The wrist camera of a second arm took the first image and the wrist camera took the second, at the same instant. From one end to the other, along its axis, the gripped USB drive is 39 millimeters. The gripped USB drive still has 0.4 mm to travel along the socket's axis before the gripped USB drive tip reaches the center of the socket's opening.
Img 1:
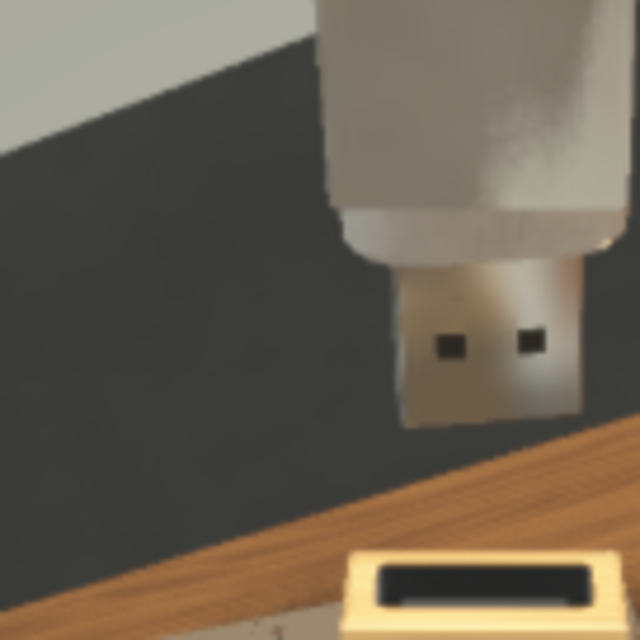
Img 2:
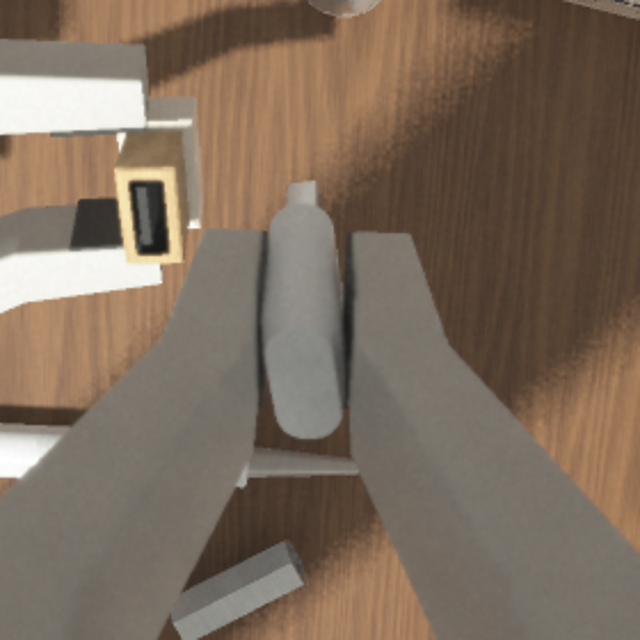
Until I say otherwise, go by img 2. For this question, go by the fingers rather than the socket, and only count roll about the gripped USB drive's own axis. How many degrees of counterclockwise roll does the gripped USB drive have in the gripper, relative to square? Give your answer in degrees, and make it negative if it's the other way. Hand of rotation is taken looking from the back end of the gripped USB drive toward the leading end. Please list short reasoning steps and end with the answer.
Across its leading end, its midline runs from (292, 219) to (322, 216)
Square in the fingers, that would run from (292, 217) to (322, 218)
So it's rolled about 9° counterclockwise
=> 9
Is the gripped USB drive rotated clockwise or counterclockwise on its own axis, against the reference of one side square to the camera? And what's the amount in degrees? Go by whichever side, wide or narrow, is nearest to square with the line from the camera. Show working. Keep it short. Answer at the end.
Across its leading end, its midline runs from (292, 219) to (322, 216)
Square to the camera, that would run from (292, 217) to (322, 218)
So it's rolled about 9° counterclockwise
=> 9° counterclockwise
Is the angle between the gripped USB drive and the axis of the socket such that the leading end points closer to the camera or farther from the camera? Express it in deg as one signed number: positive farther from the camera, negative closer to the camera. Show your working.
If it were straight, the gripped USB drive would be seen about 29° from end-on
It's seen about 28° from end-on
Its back end leans 29 - 28 = 1° closer to the camera, so its leading end points farther from the camera
=> 1
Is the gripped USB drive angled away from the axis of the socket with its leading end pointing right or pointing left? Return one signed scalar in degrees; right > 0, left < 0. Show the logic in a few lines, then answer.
Leading end at (307, 217)
30 mm back along its center line: (304, 337)
If it were straight, that would be at (316, 339)
The difference has a component of 11.8 px left
At about 8.32 px/mm, that's 11.8 / 8.32 = 1.4 mm
Its back end leans asin(1.4 / 30) = 3° that way, so its leading end points right
=> 3
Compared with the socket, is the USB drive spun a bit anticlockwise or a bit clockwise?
anticlockwise
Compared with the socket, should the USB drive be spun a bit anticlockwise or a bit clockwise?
clockwise
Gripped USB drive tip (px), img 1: (487, 407)
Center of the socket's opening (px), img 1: (484, 585)
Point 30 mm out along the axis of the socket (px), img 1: (484, 45)
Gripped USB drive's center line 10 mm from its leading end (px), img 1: (486, 266)
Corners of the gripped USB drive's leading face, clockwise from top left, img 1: (396, 398), (569, 386), (580, 416), (402, 430)
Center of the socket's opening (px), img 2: (149, 218)
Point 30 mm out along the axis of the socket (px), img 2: (121, 341)
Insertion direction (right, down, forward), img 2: [-0.04, -0.52, 0.85]
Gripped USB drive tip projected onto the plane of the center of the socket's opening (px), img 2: (307, 216)
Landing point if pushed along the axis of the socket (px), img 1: (487, 413)
